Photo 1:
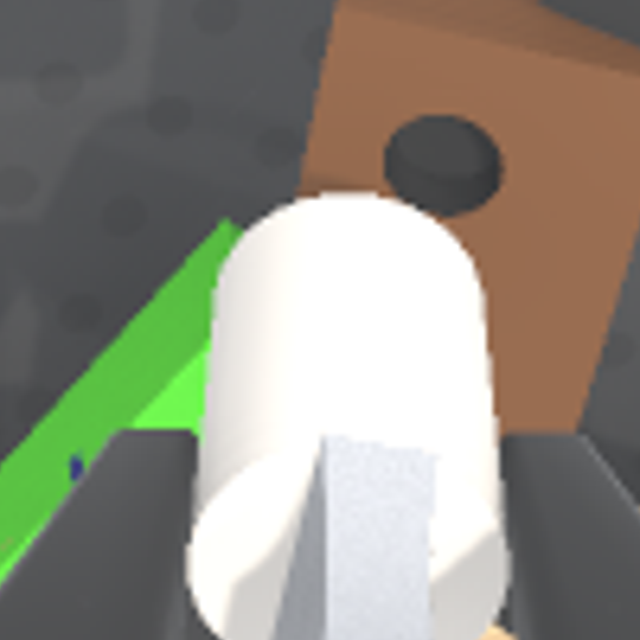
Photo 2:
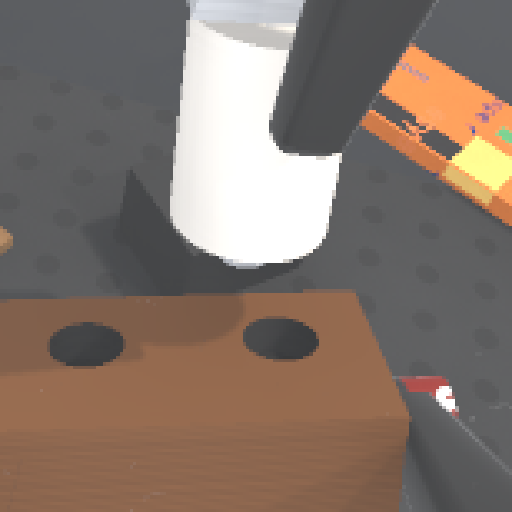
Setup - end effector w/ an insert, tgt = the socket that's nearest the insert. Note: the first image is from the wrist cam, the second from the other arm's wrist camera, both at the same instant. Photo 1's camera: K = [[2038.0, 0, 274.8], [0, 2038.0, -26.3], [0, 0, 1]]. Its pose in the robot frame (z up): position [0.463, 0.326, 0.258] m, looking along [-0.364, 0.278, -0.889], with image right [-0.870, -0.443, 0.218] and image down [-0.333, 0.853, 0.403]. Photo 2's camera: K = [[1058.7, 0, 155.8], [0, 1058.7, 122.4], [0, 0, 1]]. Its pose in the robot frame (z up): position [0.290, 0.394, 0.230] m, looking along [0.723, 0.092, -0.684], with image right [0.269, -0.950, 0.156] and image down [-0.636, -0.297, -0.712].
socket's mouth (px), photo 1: [442, 166]
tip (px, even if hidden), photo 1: [348, 265]
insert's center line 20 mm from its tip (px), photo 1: [348, 417]
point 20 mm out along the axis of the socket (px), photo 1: [417, 307]
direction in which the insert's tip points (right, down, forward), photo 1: [0.03, -0.44, 0.90]
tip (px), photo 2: [242, 251]
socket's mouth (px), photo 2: [280, 338]
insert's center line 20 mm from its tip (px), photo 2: [261, 126]
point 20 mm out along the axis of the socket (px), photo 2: [288, 208]
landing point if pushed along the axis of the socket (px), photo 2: [239, 315]
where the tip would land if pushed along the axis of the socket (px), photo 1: [364, 194]

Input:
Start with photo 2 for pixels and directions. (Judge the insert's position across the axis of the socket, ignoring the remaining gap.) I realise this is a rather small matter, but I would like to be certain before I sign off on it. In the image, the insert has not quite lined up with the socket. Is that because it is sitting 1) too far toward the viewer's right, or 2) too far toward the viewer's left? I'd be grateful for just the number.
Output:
2

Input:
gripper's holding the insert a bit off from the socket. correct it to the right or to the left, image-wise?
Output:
to the right

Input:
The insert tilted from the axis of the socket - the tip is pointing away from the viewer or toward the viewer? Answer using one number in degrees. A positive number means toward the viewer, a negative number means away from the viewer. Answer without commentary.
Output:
-7

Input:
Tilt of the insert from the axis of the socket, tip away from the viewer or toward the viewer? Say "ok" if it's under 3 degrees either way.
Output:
away

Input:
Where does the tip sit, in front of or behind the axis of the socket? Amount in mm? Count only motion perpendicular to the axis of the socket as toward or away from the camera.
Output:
5.0 mm behind

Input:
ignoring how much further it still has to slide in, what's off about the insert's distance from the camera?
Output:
it's too far

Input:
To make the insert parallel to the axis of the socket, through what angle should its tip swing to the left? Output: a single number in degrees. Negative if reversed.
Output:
-5

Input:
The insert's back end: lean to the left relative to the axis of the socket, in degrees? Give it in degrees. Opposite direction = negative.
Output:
-5
